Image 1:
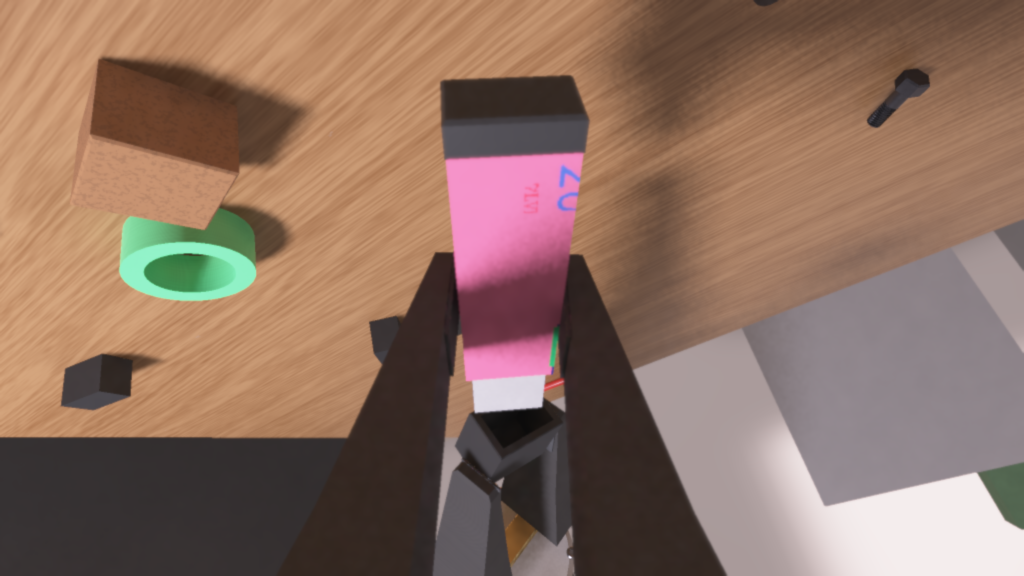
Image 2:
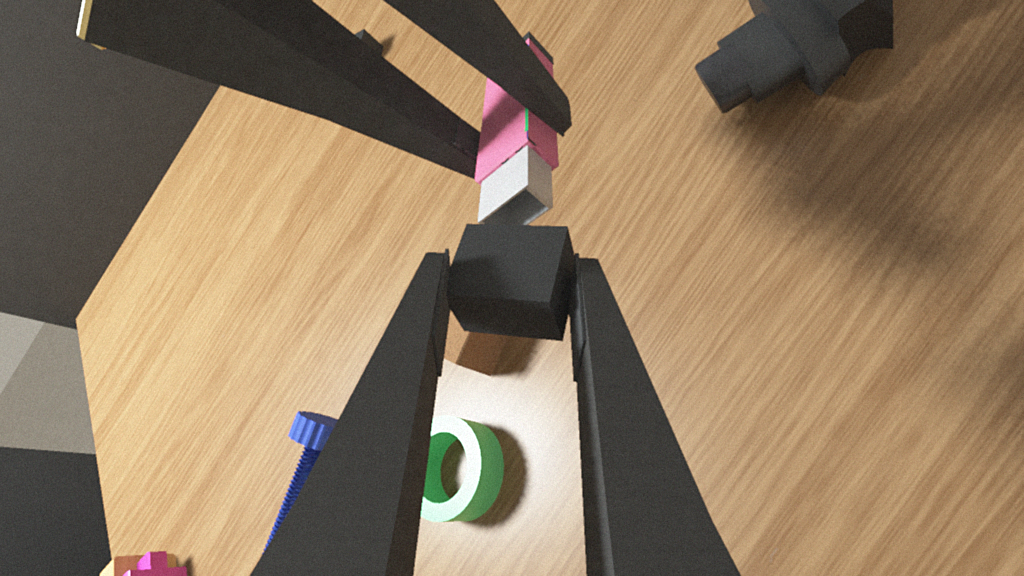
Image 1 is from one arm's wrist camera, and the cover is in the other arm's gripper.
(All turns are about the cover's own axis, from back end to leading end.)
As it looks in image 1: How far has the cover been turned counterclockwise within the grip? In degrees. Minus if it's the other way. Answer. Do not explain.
-16

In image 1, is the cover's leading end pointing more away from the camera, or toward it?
toward
